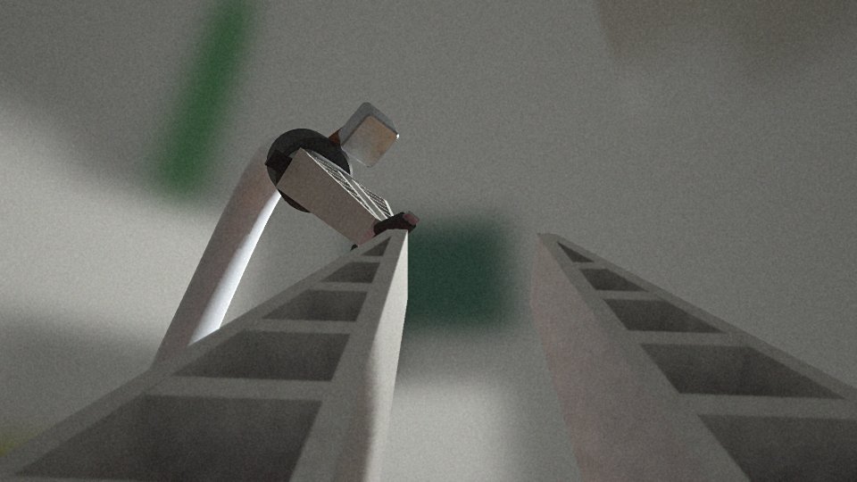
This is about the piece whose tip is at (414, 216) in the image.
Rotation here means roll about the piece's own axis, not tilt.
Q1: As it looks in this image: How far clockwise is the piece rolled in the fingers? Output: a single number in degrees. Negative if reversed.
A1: 9.3
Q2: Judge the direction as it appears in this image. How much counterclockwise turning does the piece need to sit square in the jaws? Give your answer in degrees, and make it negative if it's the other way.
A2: 9.3
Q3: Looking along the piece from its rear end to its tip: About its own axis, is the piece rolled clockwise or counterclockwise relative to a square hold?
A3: counterclockwise
